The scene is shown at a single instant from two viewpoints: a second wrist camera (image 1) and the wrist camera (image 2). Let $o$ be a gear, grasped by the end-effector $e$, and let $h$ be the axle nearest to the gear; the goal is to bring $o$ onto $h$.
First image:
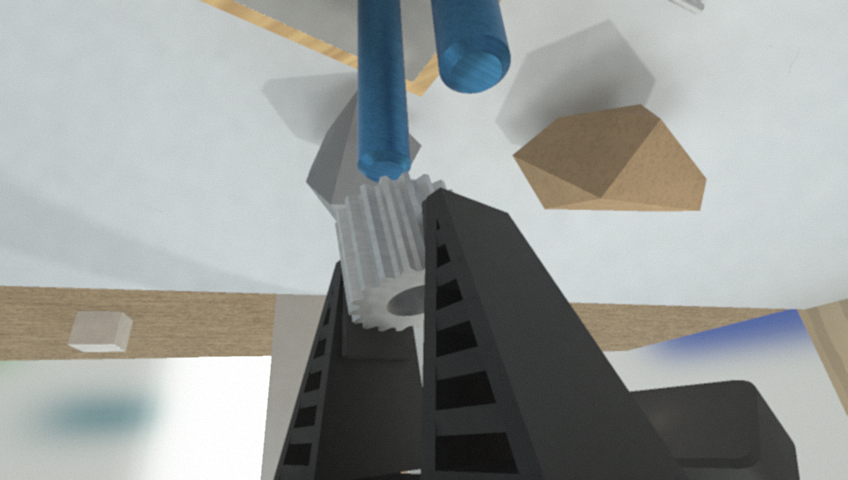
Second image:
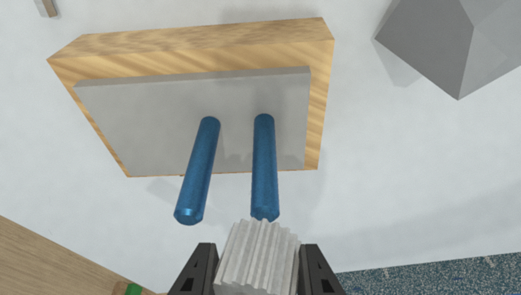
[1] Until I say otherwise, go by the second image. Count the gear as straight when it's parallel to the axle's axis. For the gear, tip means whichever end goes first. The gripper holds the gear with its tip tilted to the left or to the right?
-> The tip is tilted to the right.
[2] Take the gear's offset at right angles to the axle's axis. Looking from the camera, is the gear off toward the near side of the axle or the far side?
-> Near side
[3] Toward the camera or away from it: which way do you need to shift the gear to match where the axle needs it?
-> Away
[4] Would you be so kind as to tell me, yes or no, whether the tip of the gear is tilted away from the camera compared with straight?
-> Yes
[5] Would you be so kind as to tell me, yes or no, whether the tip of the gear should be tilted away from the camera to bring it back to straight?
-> No
